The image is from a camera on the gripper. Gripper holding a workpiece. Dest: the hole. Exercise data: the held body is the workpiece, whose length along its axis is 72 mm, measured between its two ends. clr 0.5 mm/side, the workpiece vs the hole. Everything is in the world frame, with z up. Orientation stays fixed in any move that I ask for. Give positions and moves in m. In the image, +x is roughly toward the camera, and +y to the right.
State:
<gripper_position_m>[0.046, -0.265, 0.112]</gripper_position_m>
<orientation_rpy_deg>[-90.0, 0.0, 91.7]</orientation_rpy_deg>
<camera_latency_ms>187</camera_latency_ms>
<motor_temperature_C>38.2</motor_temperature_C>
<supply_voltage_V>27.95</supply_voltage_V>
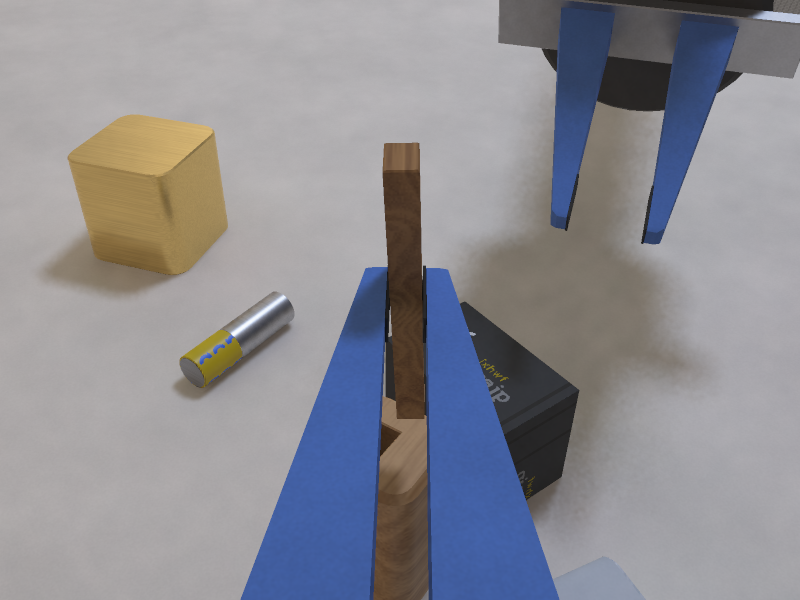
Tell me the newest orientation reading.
[-90.0, 0.0, 91.7]

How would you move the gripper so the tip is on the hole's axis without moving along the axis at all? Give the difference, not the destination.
[-0.006, -0.009, 0.000]

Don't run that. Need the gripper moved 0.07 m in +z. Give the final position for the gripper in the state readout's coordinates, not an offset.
[0.046, -0.265, 0.182]
